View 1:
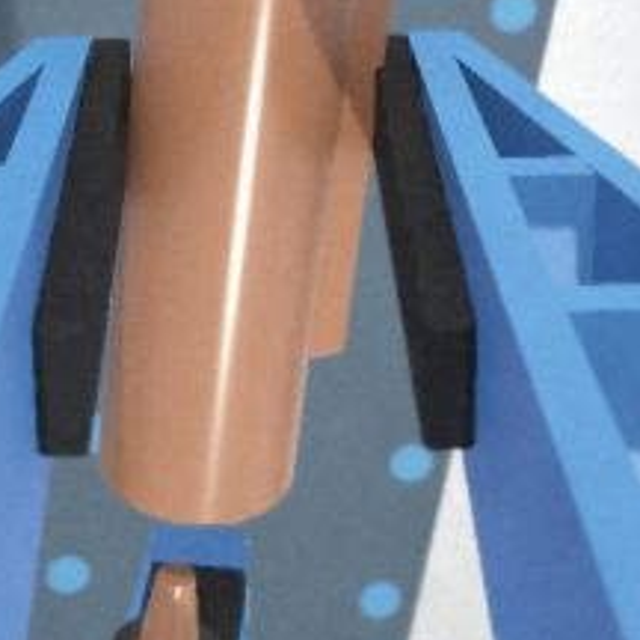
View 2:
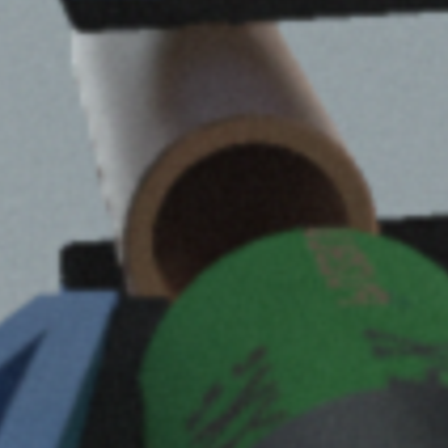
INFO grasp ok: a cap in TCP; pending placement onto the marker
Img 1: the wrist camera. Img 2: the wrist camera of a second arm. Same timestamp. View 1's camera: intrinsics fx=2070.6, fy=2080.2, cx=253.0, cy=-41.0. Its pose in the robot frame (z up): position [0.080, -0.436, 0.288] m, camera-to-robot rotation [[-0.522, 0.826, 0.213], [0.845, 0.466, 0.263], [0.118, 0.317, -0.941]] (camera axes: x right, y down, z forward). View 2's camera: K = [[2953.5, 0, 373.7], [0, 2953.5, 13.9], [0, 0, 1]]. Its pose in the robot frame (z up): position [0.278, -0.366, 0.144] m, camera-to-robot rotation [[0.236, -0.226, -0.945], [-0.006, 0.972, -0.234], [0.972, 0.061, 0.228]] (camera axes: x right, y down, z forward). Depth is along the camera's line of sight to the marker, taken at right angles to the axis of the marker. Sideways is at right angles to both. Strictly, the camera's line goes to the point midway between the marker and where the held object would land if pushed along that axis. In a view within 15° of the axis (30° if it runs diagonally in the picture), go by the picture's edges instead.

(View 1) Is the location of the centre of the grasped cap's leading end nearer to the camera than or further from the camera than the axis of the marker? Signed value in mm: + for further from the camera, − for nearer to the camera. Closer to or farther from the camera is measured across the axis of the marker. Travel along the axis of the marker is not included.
-0.2
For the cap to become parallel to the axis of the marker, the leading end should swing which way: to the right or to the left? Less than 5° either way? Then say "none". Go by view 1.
none
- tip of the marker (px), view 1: (176, 574)
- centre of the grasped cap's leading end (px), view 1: (194, 467)
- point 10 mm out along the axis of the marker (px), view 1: (190, 445)
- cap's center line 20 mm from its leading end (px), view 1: (226, 189)
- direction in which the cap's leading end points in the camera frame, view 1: [-0.11, 0.93, 0.35]
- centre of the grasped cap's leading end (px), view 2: (251, 238)
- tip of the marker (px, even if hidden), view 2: (269, 284)
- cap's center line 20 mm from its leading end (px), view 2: (208, 134)
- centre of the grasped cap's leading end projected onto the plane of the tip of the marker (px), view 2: (273, 292)
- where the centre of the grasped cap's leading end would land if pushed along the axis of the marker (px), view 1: (182, 576)
